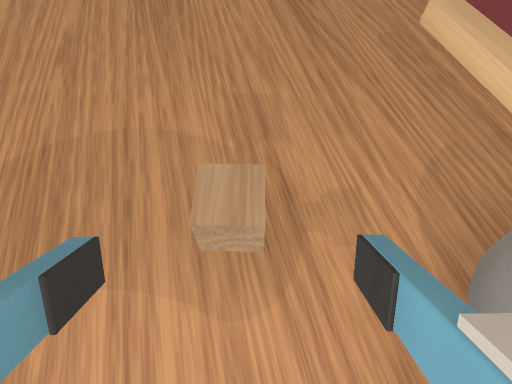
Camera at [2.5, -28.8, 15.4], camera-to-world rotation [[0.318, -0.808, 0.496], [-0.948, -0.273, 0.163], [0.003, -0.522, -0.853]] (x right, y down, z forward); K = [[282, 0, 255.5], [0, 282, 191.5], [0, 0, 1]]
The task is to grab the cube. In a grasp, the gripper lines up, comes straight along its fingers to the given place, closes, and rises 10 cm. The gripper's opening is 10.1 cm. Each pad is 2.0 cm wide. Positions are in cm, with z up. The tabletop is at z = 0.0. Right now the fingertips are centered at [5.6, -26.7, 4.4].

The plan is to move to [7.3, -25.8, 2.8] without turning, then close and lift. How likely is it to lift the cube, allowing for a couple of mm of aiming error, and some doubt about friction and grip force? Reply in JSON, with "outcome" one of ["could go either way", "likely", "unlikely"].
{"outcome": "likely"}

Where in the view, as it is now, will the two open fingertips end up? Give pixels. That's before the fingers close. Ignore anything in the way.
[123, 231] and [332, 230]

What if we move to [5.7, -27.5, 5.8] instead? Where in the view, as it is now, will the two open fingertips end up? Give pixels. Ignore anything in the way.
[105, 250] and [389, 248]

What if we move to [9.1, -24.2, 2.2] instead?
[120, 197] and [307, 196]

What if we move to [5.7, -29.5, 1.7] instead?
[182, 294] and [398, 292]

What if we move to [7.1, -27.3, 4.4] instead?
[136, 231] and [374, 229]

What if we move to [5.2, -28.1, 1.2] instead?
[153, 297] and [363, 295]

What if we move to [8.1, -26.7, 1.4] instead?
[155, 234] and [344, 232]

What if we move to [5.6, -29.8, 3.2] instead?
[180, 291] and [421, 289]
